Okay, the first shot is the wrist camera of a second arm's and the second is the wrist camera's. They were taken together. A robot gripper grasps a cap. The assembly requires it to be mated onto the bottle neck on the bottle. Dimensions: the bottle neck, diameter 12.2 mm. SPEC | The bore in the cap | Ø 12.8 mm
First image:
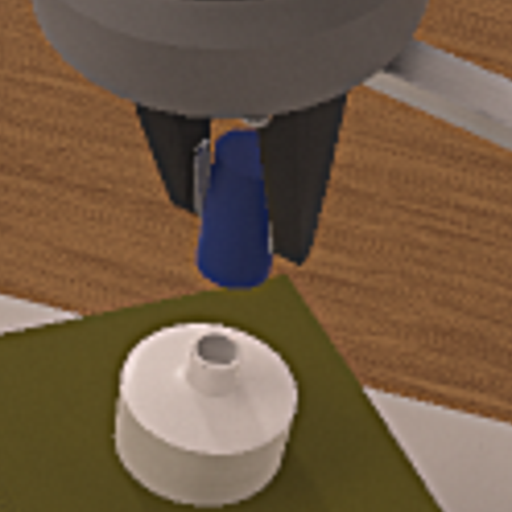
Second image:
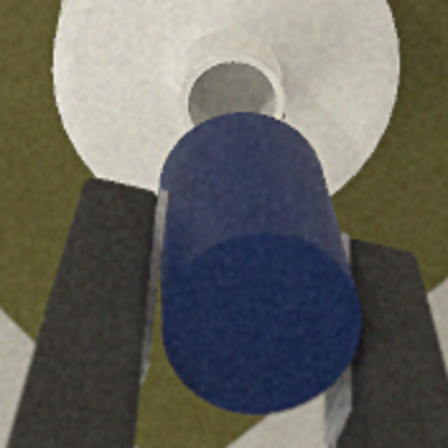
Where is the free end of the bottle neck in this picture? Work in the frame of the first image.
(217, 349)

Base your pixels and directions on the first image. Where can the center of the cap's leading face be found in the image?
(233, 264)

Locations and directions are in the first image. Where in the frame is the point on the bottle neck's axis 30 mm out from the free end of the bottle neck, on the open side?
(236, 251)

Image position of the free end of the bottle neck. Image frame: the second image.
(232, 104)

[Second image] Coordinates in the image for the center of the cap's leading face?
(241, 189)

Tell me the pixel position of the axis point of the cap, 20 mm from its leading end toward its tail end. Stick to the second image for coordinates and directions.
(254, 274)

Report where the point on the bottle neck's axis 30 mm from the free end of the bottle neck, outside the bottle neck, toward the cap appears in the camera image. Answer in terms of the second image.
(246, 205)

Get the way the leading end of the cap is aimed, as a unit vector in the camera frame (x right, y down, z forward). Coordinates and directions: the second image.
[-0.10, -0.29, 0.95]

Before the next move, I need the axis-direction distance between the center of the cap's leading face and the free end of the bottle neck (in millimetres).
26

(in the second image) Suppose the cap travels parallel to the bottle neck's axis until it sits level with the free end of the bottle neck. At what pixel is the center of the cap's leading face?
(230, 103)

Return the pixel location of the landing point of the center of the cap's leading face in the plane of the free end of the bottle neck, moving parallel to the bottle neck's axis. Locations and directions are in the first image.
(216, 349)

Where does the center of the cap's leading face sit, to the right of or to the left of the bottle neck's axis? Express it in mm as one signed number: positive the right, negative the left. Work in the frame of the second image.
0

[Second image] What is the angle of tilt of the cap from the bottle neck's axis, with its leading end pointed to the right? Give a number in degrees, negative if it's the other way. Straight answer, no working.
0
